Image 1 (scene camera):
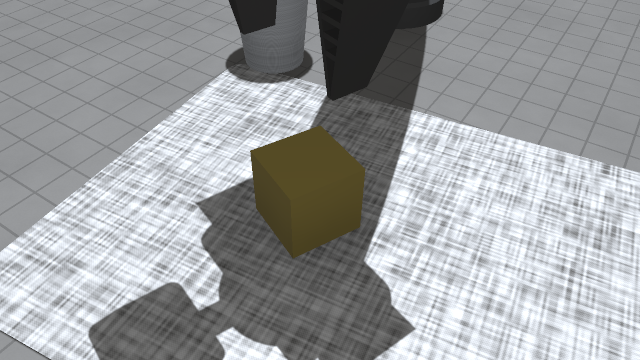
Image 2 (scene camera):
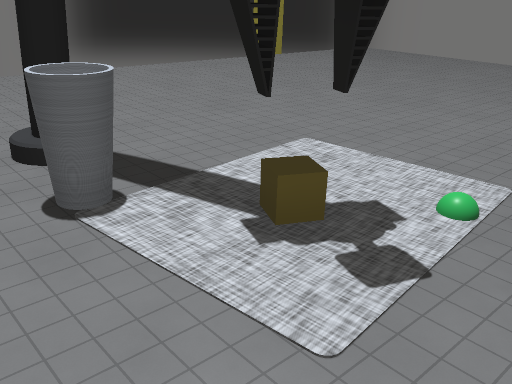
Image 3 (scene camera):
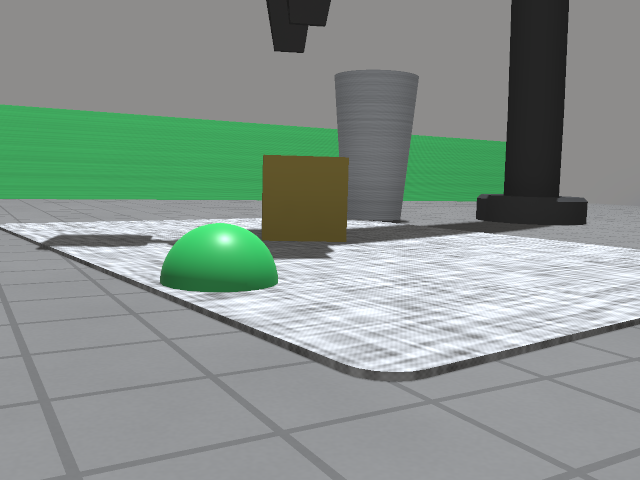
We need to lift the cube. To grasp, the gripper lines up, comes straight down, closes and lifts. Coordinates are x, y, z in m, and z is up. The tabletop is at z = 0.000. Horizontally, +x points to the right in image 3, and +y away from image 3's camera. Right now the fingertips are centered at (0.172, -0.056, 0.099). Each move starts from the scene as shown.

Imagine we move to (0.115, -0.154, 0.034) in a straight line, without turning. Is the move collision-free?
Yes.

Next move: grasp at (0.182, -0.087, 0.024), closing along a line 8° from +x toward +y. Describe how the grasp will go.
The fingers miss it, and close on air.

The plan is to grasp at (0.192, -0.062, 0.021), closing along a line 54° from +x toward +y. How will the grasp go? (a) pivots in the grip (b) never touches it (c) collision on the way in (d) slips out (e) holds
d

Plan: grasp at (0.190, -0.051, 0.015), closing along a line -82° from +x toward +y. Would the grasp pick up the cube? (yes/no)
yes

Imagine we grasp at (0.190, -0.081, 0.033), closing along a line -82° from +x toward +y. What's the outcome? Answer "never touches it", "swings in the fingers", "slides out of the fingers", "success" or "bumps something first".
bumps something first

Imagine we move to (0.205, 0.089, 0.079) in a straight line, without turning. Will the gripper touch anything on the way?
Yes.
